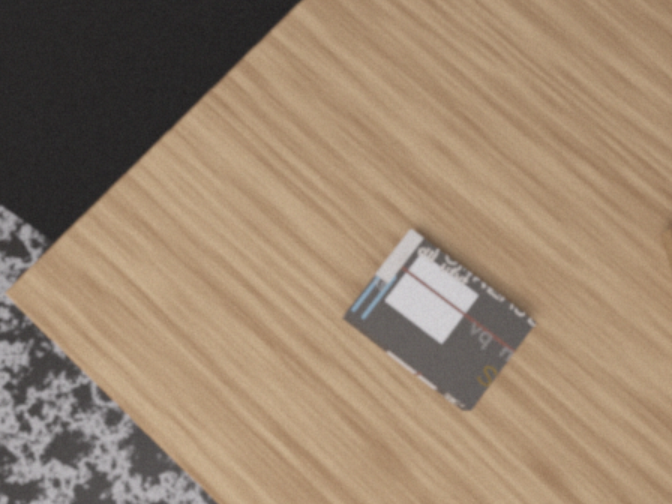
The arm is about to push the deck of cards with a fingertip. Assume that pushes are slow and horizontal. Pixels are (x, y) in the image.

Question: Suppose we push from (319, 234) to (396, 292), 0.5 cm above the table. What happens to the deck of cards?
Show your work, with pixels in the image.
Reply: In the image, it goes mostly right.
The center of mass is at (436, 320).
The push's line passes through the center of mass.
Pushing right, through the center of mass, slides it with almost no turn.
Answer: It slides along with almost no turn.
